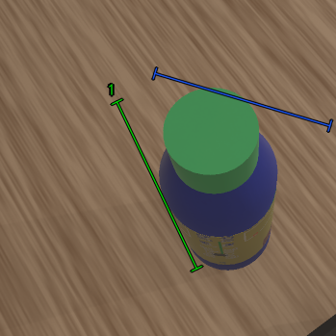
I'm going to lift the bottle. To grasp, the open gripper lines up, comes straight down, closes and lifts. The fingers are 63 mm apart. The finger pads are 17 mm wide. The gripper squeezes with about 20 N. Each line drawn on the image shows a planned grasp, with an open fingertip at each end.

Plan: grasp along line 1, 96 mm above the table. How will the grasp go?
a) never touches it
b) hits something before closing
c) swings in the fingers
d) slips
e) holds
d
